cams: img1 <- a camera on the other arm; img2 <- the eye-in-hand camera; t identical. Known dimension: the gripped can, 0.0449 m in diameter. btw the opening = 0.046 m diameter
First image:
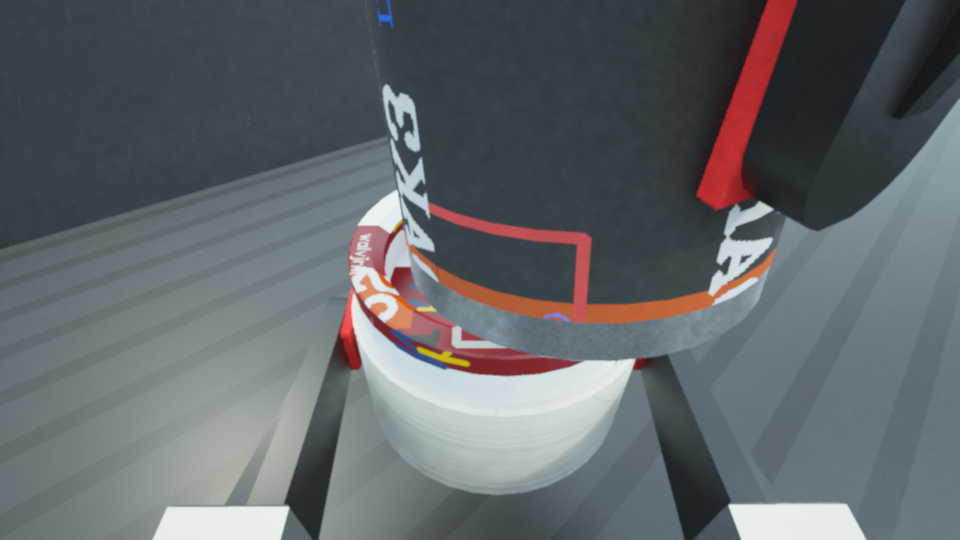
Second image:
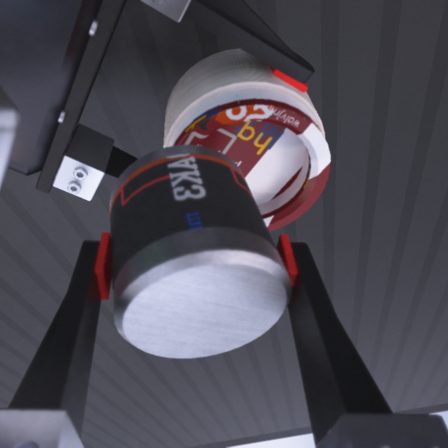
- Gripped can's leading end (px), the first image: [575, 256]
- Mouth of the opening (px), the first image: [500, 239]
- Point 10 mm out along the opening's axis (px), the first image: [502, 195]
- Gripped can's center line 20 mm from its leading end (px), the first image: [584, 107]
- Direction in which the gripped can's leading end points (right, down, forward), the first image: [0.06, 0.83, 0.55]
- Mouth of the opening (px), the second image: [246, 181]
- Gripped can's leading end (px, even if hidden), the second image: [178, 200]
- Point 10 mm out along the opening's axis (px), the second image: [250, 198]
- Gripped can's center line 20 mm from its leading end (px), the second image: [188, 244]
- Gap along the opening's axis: 14.7 mm
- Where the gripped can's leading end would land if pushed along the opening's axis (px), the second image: [178, 173]
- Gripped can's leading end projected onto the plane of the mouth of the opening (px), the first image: [561, 327]

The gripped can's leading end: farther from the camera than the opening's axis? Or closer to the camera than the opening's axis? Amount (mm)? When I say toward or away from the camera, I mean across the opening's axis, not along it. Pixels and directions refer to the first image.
21.7 mm closer

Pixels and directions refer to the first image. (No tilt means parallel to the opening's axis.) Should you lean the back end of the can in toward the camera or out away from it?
toward

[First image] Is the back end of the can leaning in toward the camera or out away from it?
away

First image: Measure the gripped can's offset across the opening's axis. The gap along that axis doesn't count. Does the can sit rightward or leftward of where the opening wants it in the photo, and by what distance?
Rightward, 12.3 mm

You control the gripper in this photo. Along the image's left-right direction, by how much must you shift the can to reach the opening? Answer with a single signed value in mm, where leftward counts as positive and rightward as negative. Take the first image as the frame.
+12.3 mm

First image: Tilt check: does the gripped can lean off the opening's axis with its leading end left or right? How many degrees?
5 degrees right

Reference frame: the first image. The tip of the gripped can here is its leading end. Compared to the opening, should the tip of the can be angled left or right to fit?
Left.

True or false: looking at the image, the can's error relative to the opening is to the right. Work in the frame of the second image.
False

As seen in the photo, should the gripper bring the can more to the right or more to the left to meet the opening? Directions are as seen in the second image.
It should bring it more to the right.

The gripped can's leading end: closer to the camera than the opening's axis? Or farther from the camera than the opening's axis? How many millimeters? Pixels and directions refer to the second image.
6.8 mm closer
